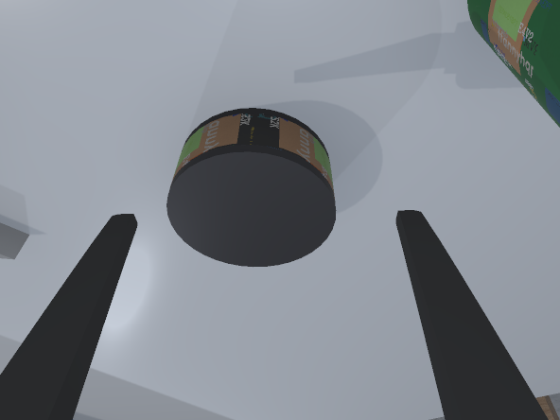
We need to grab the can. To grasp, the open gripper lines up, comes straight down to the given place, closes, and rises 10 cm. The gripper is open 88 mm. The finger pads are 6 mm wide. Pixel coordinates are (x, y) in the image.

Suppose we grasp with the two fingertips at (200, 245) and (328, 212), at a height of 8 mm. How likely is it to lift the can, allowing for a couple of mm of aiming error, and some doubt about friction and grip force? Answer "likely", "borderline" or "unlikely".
unlikely
